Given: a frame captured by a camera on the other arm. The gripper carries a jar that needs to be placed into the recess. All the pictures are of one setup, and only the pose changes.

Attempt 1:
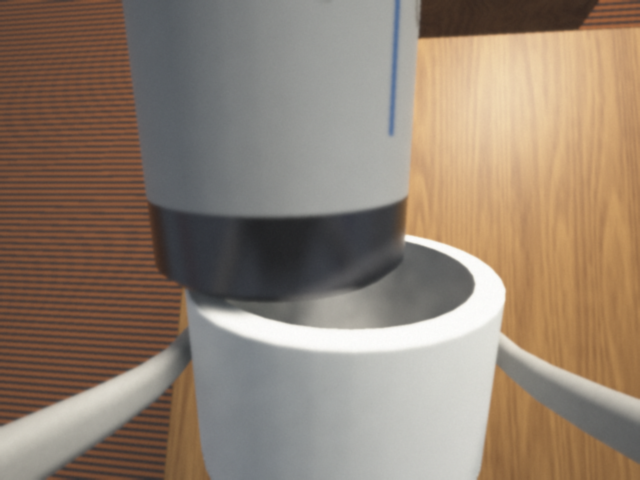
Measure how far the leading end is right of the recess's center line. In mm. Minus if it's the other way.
-14
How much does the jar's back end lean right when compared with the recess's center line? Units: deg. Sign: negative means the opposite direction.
0.0
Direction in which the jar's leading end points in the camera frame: [0.00, 0.96, 0.28]

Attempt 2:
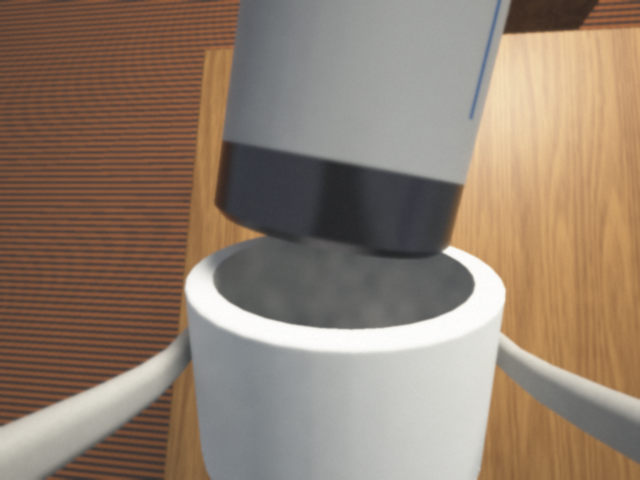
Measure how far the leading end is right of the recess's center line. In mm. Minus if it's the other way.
-3
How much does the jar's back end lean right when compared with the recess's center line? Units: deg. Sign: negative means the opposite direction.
10.1
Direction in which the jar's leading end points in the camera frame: [-0.18, 0.97, 0.19]

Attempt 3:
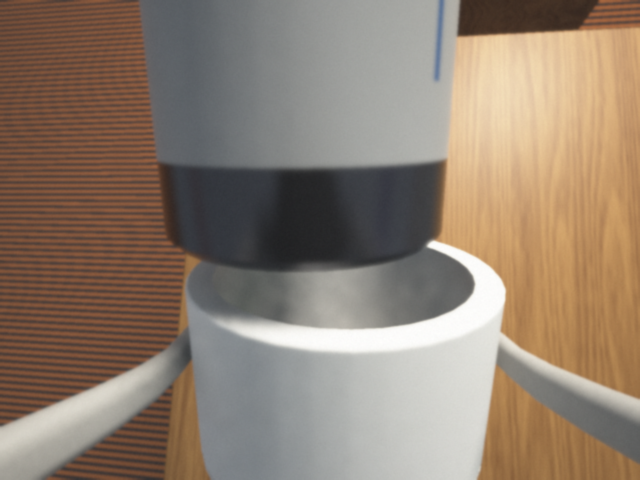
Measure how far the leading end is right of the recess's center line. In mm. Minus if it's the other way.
-8
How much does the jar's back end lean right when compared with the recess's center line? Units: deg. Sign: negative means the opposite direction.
-0.4
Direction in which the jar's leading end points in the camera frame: [0.01, 0.97, 0.26]
